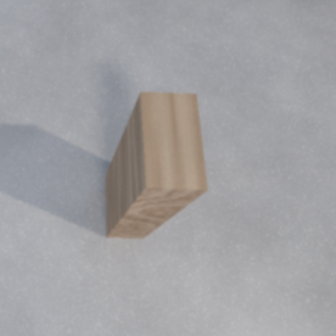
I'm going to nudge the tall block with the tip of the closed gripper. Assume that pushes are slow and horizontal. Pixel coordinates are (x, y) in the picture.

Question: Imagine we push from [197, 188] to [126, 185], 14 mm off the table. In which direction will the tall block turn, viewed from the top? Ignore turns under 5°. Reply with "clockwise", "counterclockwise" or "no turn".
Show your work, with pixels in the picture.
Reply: In the picture, it goes mostly left.
The center of mass is at [142, 180]. Projected to the push's height, it's at [128, 199].
The push's line passes above the center of mass.
Pushing left, above the center of mass, turns it counterclockwise.
Answer: counterclockwise
